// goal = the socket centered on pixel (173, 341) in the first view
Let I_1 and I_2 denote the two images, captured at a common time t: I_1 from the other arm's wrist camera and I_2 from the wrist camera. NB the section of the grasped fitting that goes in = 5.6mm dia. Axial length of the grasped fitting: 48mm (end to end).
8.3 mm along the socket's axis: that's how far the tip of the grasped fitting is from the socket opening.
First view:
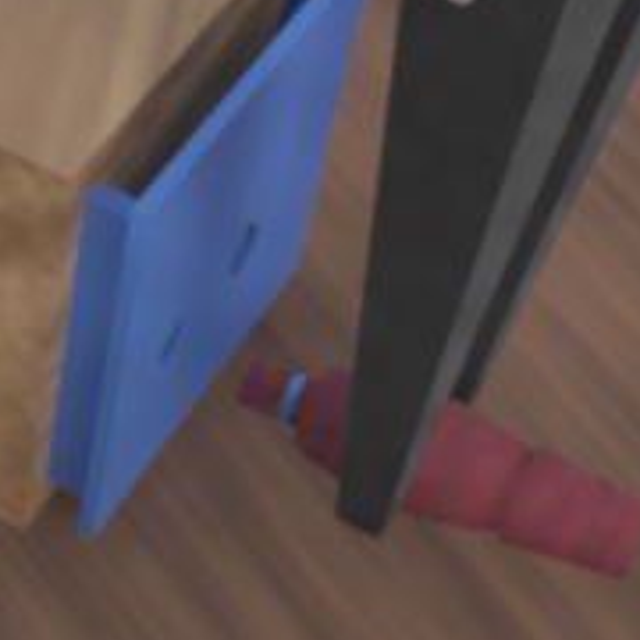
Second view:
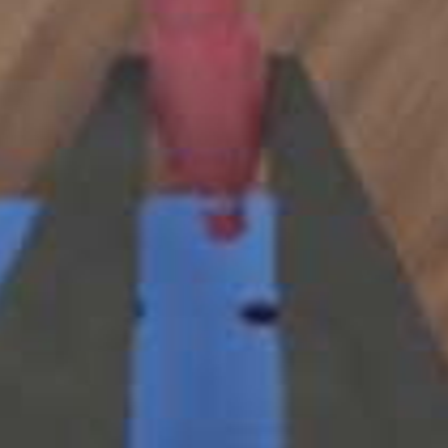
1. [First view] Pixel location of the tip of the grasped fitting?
(246, 380)
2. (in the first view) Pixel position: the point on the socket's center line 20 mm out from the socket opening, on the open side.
(329, 418)
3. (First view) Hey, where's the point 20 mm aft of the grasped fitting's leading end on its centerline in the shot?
(406, 446)
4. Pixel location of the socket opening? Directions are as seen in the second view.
(260, 308)
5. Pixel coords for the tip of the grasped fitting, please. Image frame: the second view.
(226, 228)
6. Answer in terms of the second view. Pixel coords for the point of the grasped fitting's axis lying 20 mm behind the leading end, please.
(208, 94)
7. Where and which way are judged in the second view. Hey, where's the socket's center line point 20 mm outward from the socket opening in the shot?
(256, 174)
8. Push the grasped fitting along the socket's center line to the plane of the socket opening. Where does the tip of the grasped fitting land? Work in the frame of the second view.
(228, 282)
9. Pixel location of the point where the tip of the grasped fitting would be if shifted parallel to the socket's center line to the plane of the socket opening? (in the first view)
(183, 349)
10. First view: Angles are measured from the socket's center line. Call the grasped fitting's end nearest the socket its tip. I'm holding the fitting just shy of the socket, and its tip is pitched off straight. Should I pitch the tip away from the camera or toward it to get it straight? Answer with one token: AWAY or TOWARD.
AWAY
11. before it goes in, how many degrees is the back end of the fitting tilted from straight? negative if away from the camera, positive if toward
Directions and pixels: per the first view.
-3°
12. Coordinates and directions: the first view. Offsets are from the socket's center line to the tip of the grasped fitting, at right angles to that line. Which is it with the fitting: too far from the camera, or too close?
Too far from the camera, 6.2 mm.
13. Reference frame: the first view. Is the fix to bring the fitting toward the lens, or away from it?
Toward the lens, 6.2 mm.
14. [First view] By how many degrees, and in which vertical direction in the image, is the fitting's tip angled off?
4° down
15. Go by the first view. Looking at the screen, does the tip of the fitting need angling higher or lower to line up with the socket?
Higher
